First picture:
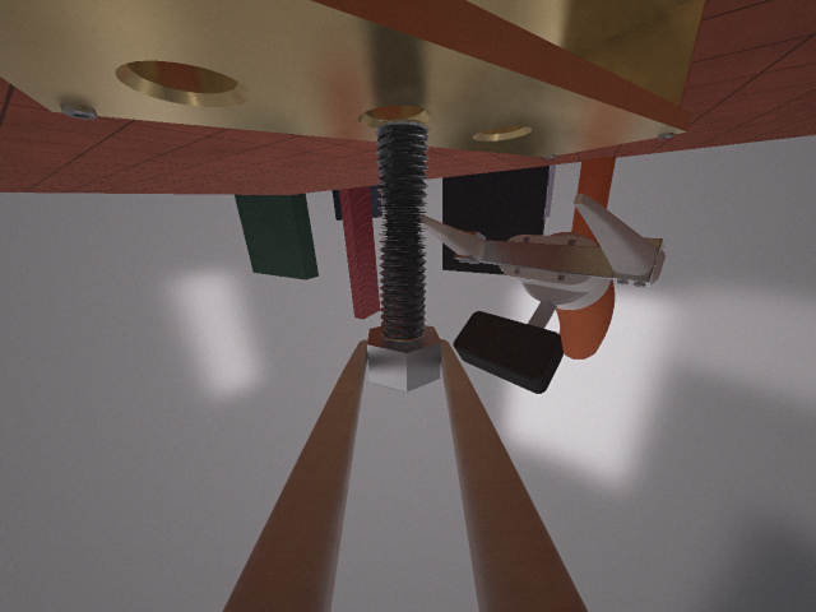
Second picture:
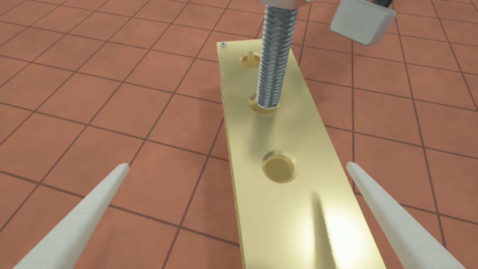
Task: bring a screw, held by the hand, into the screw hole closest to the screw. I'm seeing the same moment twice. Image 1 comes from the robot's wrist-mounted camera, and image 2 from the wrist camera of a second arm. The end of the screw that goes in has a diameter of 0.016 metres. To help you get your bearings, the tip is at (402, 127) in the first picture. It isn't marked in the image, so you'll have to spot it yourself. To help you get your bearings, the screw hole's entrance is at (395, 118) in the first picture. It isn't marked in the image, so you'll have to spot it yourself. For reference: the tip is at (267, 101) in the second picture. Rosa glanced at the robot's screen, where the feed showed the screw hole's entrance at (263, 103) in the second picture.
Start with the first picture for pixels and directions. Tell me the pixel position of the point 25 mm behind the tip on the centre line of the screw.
(402, 218)
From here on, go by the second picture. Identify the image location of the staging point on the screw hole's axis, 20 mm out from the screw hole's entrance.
(266, 81)
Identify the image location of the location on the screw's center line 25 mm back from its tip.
(272, 70)
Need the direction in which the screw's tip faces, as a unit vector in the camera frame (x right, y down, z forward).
[-0.01, 0.62, 0.78]
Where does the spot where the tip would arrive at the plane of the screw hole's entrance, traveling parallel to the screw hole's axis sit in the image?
(266, 104)
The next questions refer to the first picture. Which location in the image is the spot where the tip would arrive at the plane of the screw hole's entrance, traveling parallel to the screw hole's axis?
(401, 117)
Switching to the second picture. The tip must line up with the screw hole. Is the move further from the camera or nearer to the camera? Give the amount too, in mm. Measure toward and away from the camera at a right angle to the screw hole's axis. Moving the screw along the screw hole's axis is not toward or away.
0.3 mm further
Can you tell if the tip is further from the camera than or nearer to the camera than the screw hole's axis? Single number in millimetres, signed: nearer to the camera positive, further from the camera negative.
0.3
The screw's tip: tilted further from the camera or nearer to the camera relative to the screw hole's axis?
Nearer
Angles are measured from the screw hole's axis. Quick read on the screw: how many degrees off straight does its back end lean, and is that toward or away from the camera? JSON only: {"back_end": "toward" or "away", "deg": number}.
{"back_end": "away", "deg": 4}
